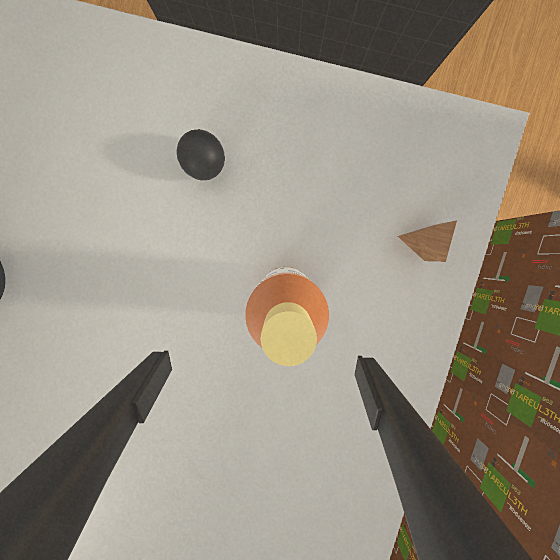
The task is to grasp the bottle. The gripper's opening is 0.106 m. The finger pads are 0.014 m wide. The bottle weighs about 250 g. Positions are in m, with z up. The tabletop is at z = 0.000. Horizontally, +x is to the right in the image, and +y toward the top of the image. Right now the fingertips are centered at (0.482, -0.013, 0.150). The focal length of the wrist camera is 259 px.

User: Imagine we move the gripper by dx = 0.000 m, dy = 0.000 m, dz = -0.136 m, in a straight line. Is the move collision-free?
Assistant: Yes.

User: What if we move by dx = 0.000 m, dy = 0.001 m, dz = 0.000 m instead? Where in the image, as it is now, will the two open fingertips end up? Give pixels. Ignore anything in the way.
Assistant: (170, 358) and (355, 363)

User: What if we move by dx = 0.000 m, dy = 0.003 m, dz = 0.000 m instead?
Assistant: (170, 355) and (355, 360)

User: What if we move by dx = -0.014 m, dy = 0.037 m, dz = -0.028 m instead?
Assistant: (165, 289) and (323, 293)

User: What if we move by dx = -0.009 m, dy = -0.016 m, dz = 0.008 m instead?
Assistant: (149, 392) and (343, 398)

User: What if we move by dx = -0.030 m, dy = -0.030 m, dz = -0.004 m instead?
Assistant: (124, 405) and (301, 410)

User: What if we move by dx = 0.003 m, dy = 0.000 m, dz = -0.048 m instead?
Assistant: (202, 334) and (342, 338)

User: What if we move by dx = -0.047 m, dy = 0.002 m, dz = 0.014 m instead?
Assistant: (69, 366) and (272, 372)

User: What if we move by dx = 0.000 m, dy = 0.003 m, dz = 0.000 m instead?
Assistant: (170, 354) and (356, 359)
